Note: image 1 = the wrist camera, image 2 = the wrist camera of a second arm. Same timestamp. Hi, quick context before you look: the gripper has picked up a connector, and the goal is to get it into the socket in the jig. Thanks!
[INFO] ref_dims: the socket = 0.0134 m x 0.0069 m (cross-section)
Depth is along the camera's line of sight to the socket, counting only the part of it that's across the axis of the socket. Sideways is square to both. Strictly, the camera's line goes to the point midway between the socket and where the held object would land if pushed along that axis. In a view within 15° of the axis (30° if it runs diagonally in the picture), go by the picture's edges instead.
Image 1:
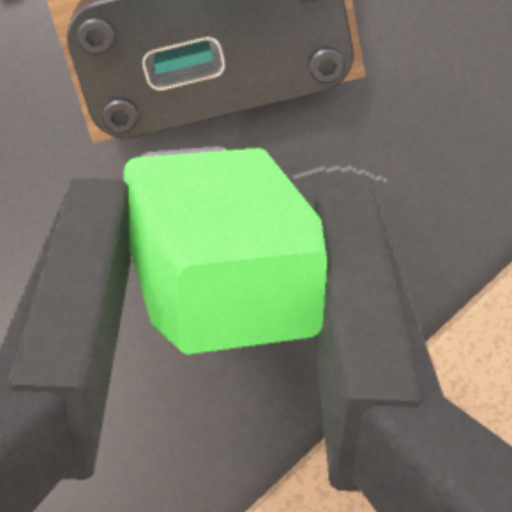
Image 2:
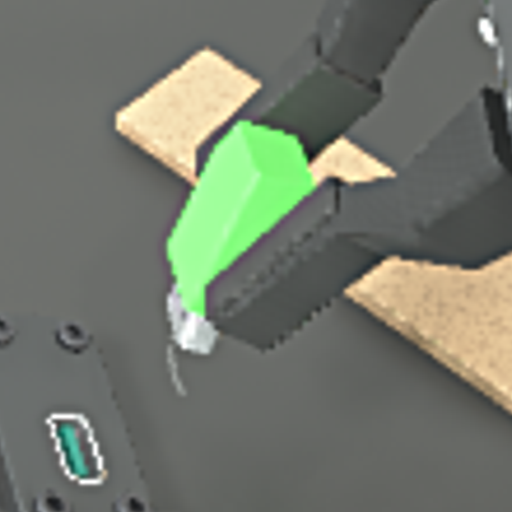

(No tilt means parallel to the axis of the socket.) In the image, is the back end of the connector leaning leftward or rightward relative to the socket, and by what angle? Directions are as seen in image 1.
Rightward, 11°
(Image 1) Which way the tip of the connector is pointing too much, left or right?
It points too much to the left.
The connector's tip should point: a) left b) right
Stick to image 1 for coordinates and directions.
b
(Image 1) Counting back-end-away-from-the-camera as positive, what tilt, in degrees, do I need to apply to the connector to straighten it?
2 degrees
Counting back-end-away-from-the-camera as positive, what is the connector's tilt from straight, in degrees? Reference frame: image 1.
-2 degrees
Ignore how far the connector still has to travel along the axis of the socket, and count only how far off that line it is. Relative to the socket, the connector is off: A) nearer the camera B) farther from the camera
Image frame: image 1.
B
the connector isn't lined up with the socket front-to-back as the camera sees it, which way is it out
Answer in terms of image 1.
back, away from the camera
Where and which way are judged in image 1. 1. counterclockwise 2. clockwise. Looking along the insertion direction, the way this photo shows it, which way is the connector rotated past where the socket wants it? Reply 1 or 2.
2
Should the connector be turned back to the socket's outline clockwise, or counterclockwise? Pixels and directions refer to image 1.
counterclockwise
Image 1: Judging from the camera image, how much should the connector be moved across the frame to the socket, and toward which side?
1.2 mm toward the right
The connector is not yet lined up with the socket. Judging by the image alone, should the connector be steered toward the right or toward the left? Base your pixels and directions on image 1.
Toward the right
